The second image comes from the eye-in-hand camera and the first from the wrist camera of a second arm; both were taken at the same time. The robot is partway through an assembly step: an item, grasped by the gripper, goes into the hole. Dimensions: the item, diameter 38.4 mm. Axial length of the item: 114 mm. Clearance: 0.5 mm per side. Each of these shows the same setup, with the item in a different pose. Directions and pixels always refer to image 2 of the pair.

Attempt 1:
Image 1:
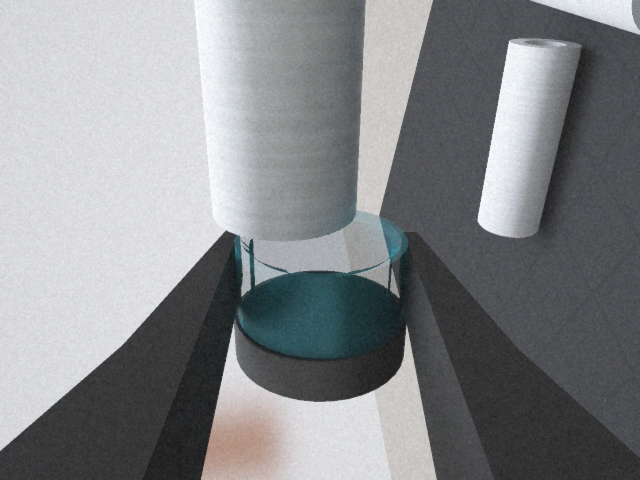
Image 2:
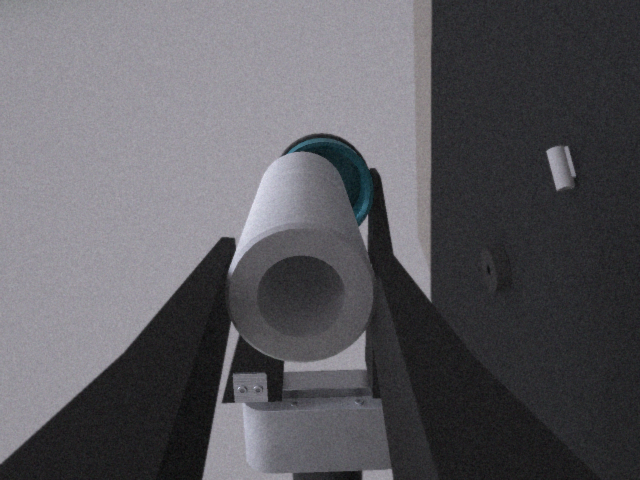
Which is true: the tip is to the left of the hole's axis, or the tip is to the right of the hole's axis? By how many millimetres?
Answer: left, 10 mm
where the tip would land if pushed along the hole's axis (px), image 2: (302, 191)

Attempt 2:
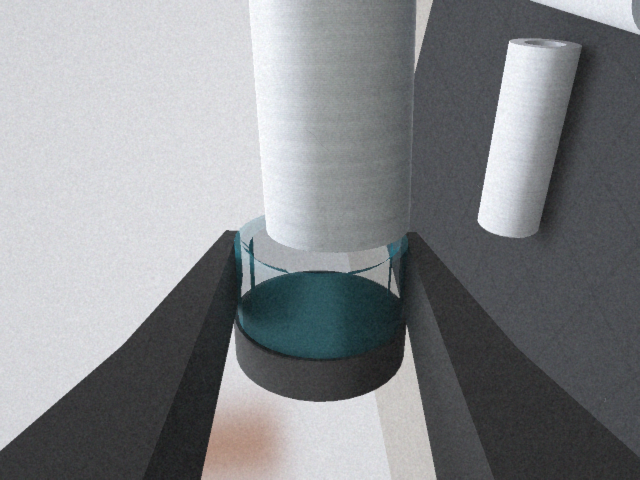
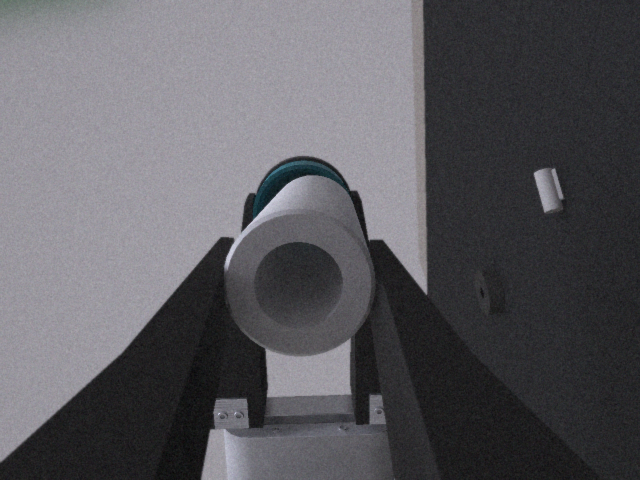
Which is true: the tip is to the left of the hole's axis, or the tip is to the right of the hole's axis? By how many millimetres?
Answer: right, 4 mm
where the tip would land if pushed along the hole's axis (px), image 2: (313, 215)

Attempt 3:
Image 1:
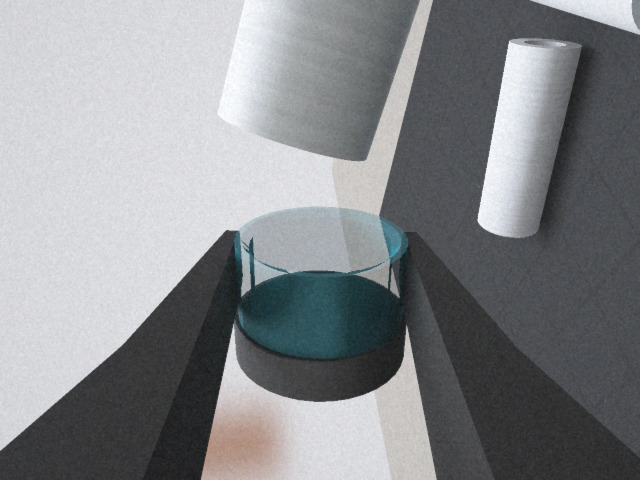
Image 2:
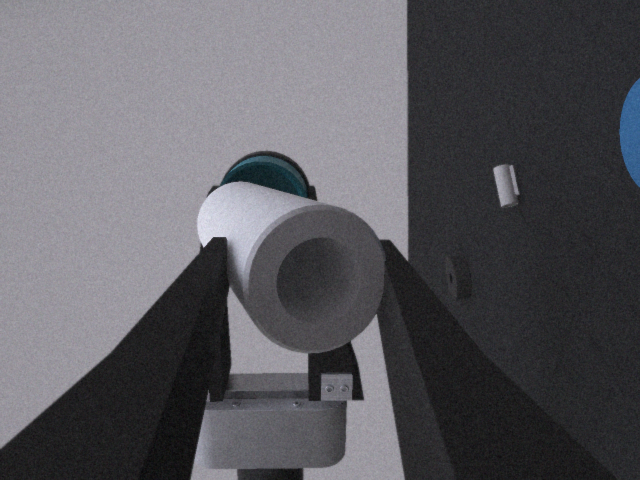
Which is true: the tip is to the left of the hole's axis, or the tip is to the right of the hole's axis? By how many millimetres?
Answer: left, 7 mm
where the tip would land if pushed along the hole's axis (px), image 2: (247, 211)
